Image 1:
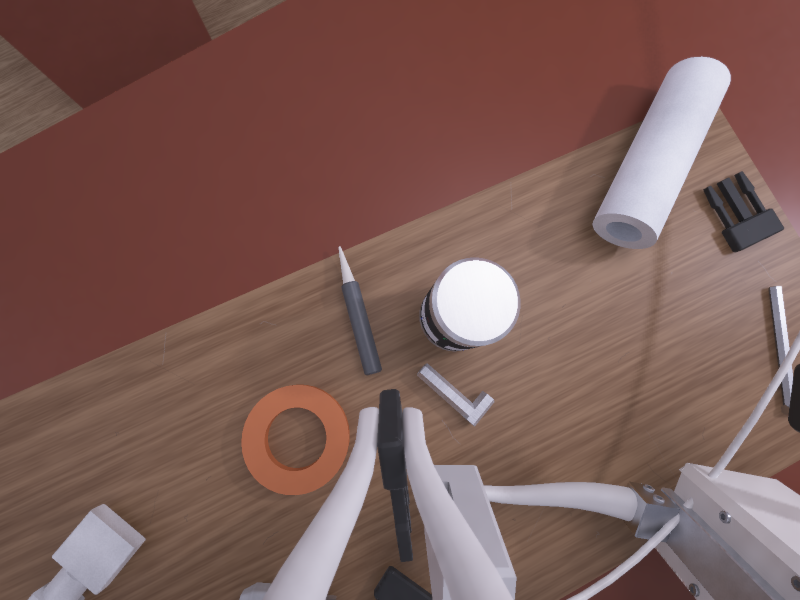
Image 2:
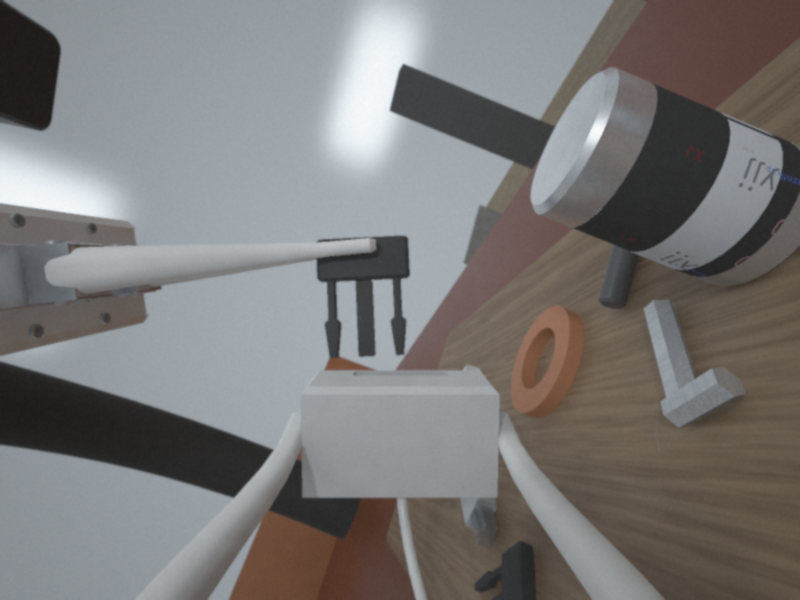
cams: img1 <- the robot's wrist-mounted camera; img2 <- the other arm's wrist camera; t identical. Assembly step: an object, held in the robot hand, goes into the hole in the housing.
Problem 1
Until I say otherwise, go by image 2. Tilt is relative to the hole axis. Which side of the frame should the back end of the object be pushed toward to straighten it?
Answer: Right
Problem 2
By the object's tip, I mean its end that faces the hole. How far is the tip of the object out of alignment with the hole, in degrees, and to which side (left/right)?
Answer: 2 degrees, right
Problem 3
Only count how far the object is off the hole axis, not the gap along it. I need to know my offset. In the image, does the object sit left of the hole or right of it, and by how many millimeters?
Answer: Left of it, 11.8 mm
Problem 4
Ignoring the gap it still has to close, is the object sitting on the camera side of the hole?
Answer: No
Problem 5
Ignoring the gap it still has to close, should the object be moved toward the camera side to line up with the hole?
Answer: Yes
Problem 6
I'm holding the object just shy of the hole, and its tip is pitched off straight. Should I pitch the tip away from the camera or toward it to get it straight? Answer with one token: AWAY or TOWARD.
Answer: AWAY
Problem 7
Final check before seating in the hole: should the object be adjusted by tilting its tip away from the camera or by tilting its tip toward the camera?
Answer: It should be adjusted by tilting its tip 8° away from the camera.
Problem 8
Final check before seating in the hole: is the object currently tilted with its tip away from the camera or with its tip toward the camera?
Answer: It is tilted with its tip 8° toward the camera.
